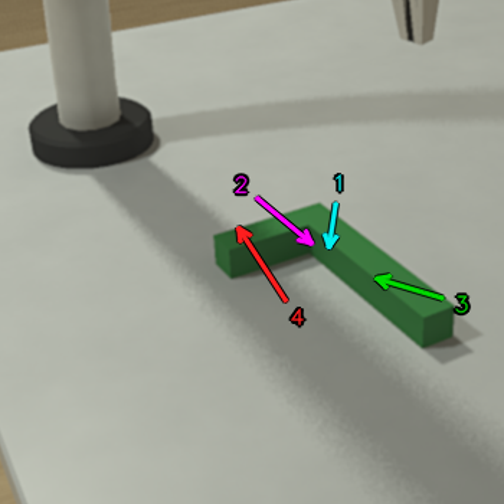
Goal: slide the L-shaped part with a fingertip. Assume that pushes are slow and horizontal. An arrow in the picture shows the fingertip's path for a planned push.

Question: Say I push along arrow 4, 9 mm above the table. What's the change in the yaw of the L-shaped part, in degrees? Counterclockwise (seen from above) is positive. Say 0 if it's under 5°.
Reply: -24
